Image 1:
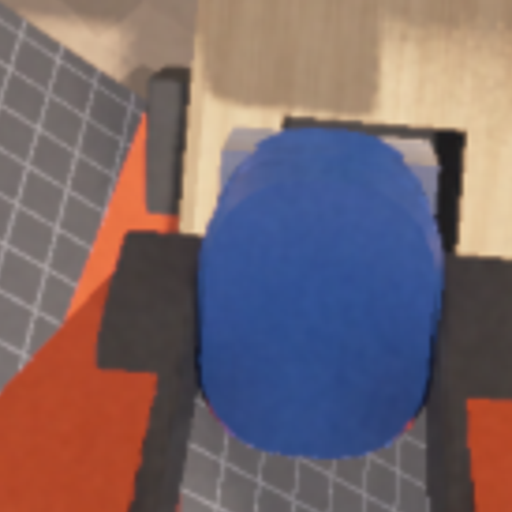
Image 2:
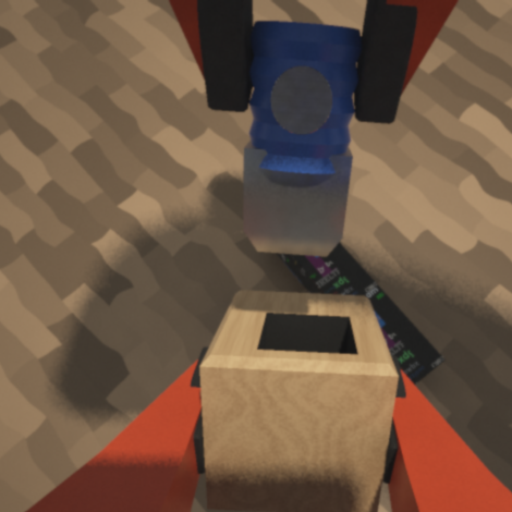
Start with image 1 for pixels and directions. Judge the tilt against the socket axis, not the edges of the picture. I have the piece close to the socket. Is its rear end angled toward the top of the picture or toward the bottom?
Bottom

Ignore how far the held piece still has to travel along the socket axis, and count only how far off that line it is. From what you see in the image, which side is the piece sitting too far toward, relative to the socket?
The left

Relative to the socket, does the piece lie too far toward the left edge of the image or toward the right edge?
It lies too far toward the left edge.

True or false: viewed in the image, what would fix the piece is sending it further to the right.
True

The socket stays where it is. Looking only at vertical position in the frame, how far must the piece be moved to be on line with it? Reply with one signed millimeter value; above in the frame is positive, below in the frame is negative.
-0.7 mm

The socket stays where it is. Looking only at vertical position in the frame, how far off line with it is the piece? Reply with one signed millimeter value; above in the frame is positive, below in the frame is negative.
+0.7 mm
